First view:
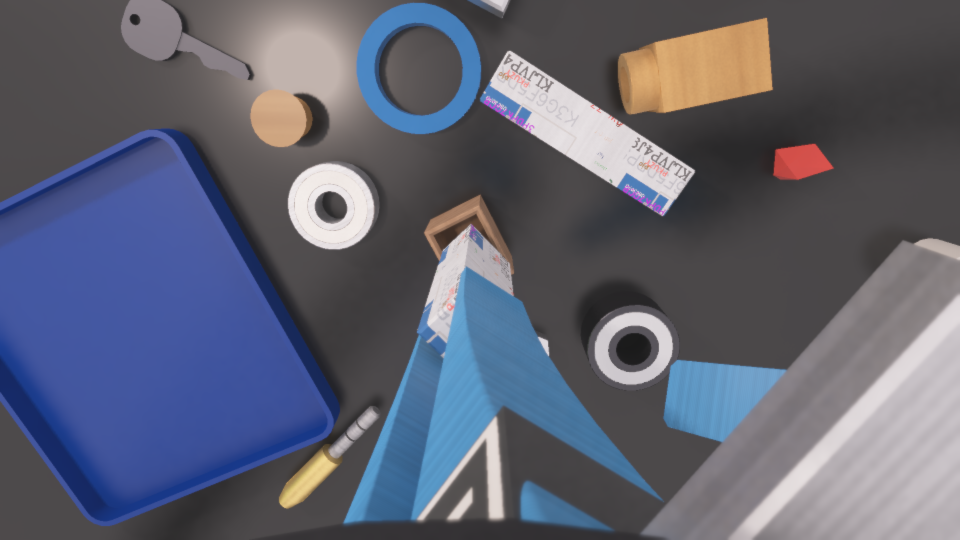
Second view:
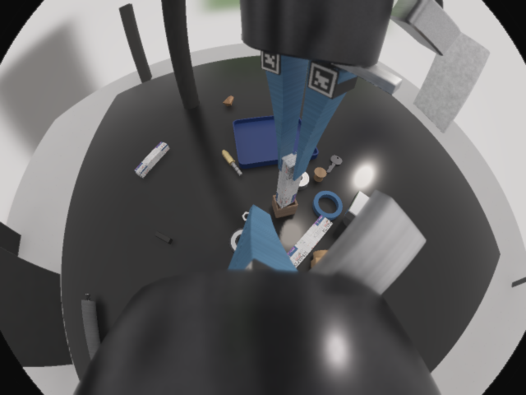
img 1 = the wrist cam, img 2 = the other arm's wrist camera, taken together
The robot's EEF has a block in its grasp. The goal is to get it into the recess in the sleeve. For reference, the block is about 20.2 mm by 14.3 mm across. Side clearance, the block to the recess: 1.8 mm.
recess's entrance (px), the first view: (469, 253)
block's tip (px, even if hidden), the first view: (476, 256)
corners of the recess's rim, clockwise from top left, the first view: (432, 235), (476, 214), (505, 270), (462, 291)
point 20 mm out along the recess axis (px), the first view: (467, 267)
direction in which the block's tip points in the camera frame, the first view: [0.02, -0.27, 0.96]
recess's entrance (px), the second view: (285, 200)
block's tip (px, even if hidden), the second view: (284, 201)
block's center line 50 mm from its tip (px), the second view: (289, 178)
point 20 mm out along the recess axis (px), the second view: (287, 192)
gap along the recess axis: 1.9 mm
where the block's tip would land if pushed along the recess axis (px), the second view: (284, 201)
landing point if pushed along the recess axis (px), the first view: (476, 255)

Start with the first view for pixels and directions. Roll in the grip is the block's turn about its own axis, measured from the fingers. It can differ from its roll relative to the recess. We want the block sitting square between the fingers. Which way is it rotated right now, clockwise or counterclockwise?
Right now it's rotated clockwise, by 12°.

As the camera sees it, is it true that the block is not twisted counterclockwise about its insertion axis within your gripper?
Yes

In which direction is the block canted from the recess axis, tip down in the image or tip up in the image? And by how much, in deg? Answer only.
0 degrees

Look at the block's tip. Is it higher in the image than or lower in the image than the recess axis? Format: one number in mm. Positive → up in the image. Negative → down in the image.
-0.6

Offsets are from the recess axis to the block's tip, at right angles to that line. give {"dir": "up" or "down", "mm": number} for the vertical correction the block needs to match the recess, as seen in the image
{"dir": "up", "mm": 0.6}

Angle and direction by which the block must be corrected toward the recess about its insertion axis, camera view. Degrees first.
17° clockwise
